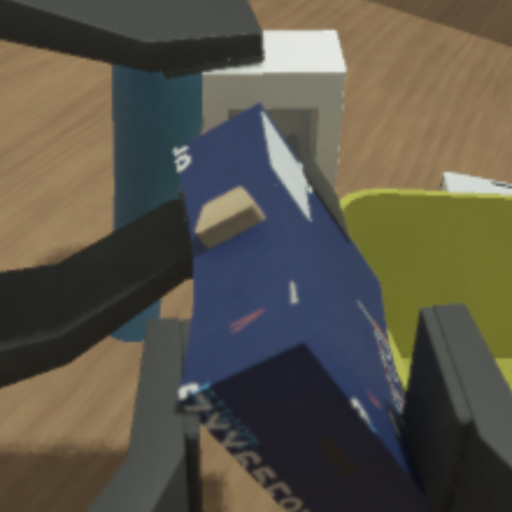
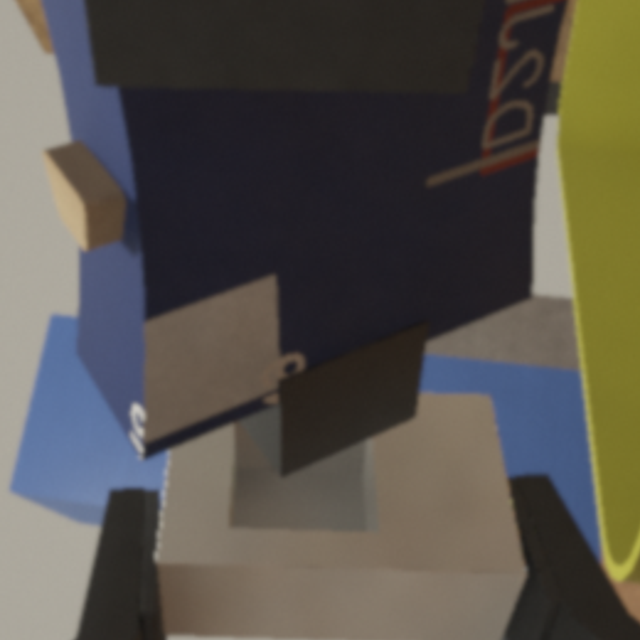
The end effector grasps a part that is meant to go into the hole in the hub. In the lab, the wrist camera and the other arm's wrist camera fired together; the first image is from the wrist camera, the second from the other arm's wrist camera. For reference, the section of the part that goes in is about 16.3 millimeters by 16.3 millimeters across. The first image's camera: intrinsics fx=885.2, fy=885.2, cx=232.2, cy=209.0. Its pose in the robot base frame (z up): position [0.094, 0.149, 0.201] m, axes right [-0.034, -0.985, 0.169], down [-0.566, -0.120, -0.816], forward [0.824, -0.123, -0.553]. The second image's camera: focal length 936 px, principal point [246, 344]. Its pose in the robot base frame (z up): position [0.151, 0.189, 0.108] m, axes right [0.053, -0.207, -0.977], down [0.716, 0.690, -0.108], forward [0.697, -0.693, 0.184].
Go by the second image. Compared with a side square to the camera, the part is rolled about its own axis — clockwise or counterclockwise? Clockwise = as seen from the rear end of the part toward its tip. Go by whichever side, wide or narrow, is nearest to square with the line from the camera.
counterclockwise
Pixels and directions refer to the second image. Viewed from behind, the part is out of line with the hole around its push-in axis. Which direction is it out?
Counterclockwise
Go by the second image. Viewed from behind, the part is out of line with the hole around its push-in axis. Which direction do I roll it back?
Clockwise
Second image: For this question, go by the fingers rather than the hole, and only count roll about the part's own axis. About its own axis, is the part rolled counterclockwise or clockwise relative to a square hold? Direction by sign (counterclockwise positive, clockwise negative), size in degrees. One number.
+31
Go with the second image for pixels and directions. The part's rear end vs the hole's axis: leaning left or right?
left
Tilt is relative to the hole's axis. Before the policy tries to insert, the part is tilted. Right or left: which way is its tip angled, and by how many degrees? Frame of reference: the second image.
Right, 2 degrees
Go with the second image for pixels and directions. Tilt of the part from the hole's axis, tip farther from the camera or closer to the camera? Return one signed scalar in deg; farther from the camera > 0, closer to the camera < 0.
-2
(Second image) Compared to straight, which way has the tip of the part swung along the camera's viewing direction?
Toward the camera
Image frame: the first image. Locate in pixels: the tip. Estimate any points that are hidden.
[276, 184]
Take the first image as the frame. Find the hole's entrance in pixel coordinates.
[272, 146]
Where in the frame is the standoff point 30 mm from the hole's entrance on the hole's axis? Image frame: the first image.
[283, 249]
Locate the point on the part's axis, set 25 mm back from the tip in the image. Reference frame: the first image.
[293, 274]
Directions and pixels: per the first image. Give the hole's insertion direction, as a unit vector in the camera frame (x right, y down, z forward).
[-0.02, -0.61, 0.79]
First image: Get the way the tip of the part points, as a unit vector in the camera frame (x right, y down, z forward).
[-0.06, -0.58, 0.81]
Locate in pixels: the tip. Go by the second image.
[308, 401]
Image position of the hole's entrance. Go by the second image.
[303, 469]
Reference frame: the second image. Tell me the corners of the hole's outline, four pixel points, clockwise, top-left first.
[234, 413], [370, 417], [379, 532], [228, 527]
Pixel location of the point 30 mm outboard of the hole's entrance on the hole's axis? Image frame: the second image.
[316, 273]
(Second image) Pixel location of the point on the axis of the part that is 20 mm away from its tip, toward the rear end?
[311, 251]
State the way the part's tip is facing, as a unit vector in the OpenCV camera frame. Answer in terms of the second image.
[0.03, 0.74, 0.68]
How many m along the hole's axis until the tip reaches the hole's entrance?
0.012 m
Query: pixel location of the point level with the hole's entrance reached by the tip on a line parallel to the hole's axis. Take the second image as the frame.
[303, 469]
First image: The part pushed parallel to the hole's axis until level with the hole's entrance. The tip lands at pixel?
[272, 146]
